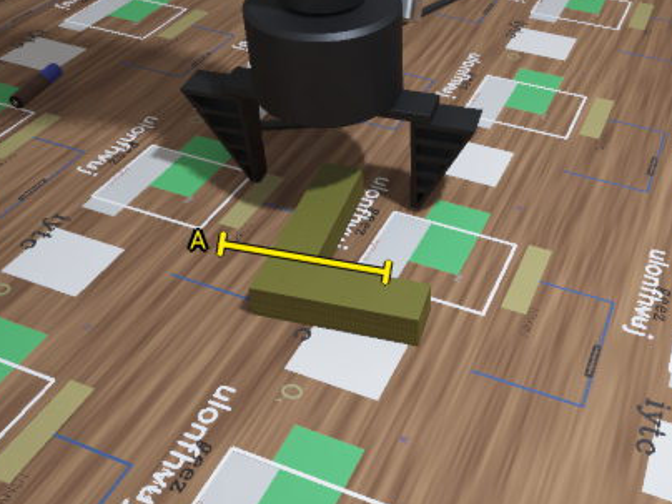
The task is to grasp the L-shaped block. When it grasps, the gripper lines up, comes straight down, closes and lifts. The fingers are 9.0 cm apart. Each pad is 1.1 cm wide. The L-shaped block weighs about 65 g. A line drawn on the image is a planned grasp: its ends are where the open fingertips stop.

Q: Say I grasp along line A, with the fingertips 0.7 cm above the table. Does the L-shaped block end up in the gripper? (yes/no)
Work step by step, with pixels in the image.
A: Open fingertips: (221, 243) and (386, 272)
Way in: clear.
The fingers overlap it by 1.2 cm from their tips.
Width at the pads: 2.3 cm
Once gripped, the pads press on it head-on.
Weight: about 65 g
Center of mass: (330, 259), 1.4 cm horizontally from the middle of where it's gripped
The pads can hold that.
Answer: yes
